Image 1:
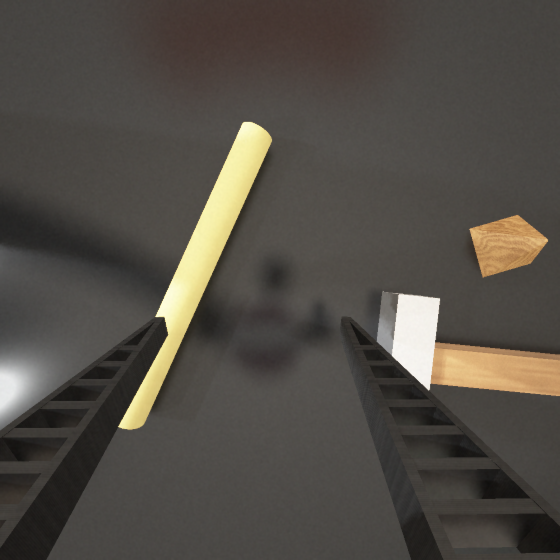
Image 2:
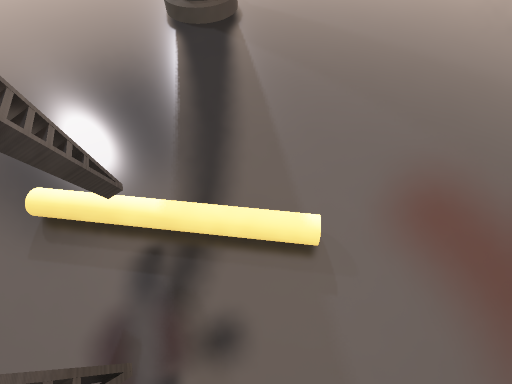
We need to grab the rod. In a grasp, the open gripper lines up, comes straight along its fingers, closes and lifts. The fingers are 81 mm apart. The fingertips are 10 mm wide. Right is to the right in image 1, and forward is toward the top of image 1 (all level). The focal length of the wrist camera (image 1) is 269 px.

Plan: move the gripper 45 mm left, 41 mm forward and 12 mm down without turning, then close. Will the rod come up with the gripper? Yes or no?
No

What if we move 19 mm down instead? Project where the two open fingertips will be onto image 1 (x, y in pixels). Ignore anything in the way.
[181, 318] and [331, 319]

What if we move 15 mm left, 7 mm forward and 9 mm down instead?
[143, 308] and [306, 308]
